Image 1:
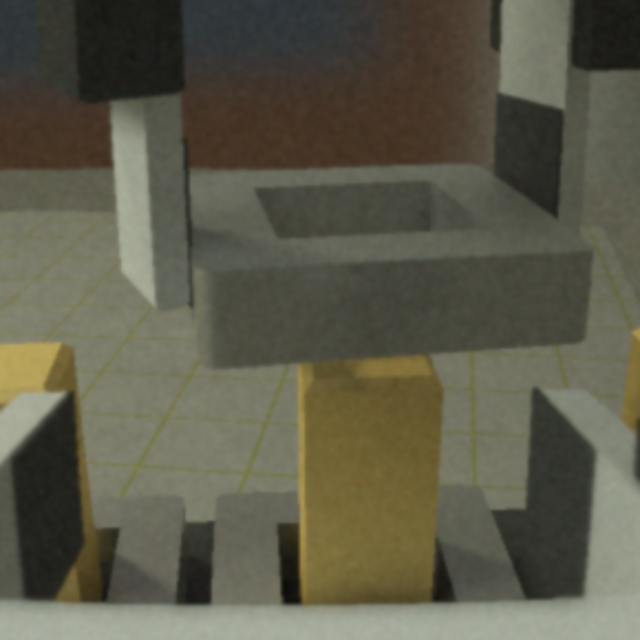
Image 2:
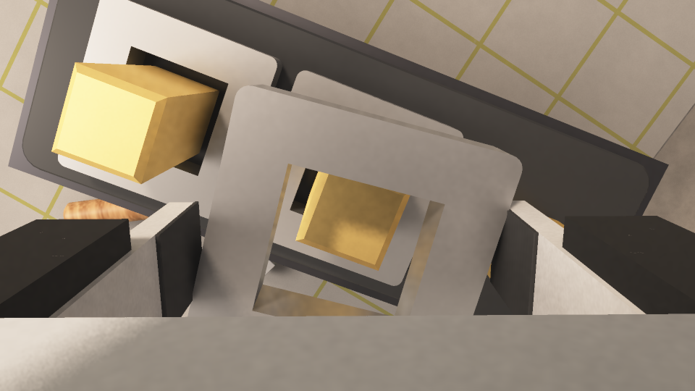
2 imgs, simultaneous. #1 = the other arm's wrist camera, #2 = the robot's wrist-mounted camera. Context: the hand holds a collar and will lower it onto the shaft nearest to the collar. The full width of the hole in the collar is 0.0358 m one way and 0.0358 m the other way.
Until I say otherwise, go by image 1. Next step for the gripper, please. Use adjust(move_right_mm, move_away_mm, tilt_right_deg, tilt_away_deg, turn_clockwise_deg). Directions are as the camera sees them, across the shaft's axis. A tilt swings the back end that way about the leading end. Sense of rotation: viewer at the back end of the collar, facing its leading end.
adjust(1.0, 2.3, 0, 0, 6)

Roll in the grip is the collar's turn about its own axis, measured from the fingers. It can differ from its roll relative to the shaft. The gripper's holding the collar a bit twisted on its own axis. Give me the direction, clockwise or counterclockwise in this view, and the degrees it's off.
Clockwise, 15.2°

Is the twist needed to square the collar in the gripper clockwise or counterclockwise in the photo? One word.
counterclockwise
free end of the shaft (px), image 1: [366, 353]
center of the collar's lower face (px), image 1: [362, 290]
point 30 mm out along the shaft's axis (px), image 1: [368, 202]
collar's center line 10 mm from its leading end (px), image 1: [362, 238]
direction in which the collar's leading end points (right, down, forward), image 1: [0.01, 0.91, 0.41]
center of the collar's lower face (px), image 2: [346, 237]
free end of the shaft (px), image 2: [353, 217]
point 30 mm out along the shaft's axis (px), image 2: [355, 252]
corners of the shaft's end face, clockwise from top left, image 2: [330, 168], [403, 196], [374, 264], [303, 238]
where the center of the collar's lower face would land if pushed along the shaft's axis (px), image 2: [346, 223]
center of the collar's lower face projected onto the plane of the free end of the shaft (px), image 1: [361, 358]

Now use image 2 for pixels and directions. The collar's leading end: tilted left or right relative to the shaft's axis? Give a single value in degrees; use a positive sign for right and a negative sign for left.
0.0

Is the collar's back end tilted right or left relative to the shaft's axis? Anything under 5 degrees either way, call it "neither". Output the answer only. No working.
neither

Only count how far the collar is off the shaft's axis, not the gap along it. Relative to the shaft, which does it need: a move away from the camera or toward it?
toward

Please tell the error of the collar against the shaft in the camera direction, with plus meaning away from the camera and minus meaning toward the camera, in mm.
+1.6 mm
